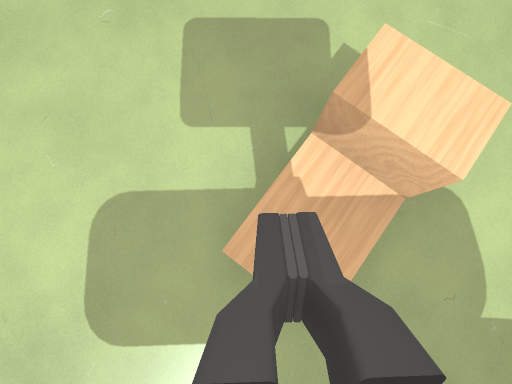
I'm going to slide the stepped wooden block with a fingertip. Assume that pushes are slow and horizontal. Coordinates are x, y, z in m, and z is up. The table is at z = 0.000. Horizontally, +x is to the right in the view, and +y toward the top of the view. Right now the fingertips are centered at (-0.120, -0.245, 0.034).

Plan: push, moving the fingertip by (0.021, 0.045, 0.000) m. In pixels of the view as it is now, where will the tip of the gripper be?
(347, 94)

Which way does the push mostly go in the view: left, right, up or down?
up

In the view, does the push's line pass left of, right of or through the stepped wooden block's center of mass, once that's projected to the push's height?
Left of it

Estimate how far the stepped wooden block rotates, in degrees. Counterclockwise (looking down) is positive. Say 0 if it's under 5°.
-20
